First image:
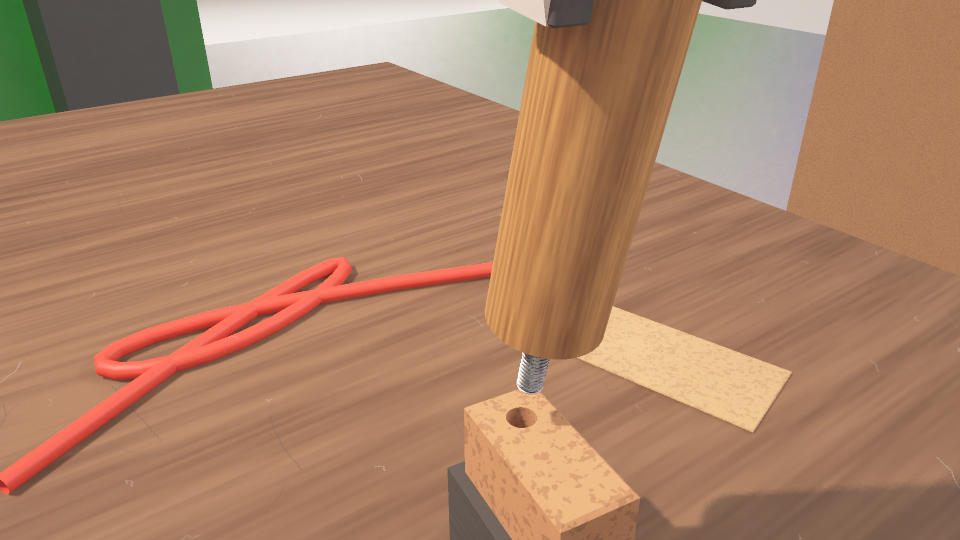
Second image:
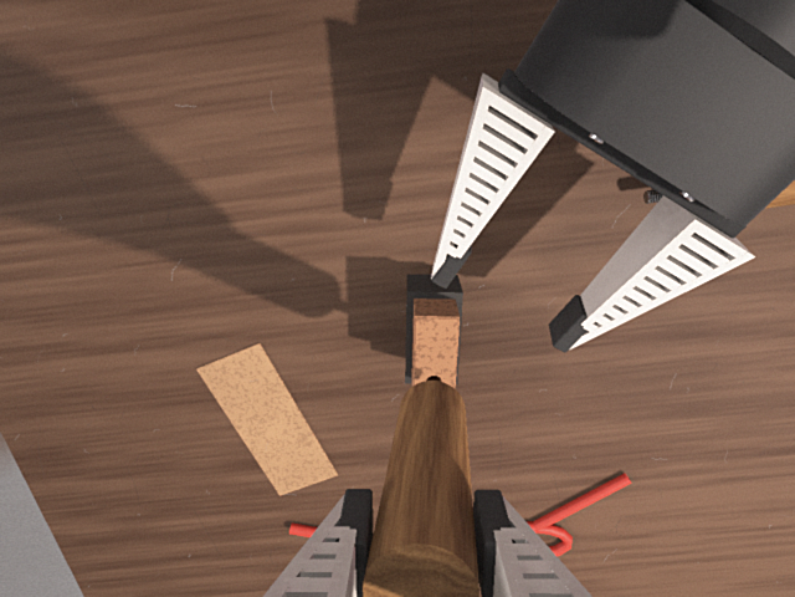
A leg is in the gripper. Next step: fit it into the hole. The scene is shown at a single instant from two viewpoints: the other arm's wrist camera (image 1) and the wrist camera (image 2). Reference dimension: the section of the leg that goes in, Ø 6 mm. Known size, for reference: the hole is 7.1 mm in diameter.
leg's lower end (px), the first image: [529, 385]
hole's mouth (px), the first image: [521, 417]
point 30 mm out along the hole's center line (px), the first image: [525, 305]
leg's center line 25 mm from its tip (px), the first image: [550, 294]
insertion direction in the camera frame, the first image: [0.00, 0.87, 0.49]
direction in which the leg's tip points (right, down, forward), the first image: [-0.13, 0.82, 0.56]
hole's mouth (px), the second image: [433, 382]
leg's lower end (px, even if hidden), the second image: [433, 391]
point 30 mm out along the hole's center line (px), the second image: [437, 423]
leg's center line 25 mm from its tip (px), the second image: [432, 418]
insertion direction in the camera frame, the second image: [0.00, -0.36, 0.93]
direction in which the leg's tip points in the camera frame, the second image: [0.08, -0.22, 0.97]
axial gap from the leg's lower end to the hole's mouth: 10.1 mm
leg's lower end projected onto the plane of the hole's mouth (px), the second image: [432, 378]
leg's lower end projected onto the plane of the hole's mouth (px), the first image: [527, 421]
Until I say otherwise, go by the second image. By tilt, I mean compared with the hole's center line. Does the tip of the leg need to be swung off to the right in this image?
No.
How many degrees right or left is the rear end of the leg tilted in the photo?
3° left.
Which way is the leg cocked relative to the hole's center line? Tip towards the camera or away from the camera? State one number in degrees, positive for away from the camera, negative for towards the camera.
+8
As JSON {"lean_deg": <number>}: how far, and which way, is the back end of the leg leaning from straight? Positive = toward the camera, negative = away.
{"lean_deg": 8}
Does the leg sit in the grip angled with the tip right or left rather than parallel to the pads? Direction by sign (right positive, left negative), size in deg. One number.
+4
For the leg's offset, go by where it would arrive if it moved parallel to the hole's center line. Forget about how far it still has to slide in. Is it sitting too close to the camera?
Yes
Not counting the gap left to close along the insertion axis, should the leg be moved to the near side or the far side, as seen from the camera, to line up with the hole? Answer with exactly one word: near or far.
far
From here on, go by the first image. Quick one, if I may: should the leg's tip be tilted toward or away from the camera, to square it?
Toward
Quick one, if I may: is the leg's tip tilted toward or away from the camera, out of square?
Away
